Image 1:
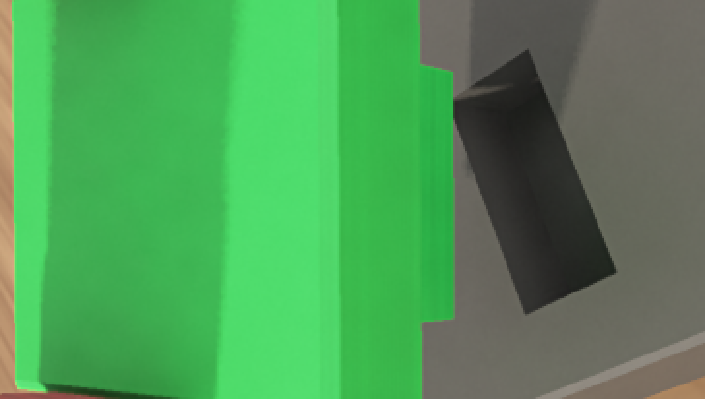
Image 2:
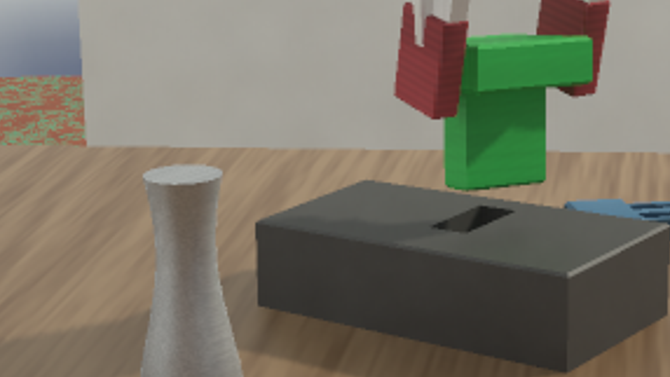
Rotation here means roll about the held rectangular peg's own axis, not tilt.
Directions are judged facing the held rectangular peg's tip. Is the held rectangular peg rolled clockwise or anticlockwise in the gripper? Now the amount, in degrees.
0.2° clockwise

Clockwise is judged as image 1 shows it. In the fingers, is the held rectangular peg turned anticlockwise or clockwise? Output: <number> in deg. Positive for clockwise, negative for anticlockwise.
-0.2
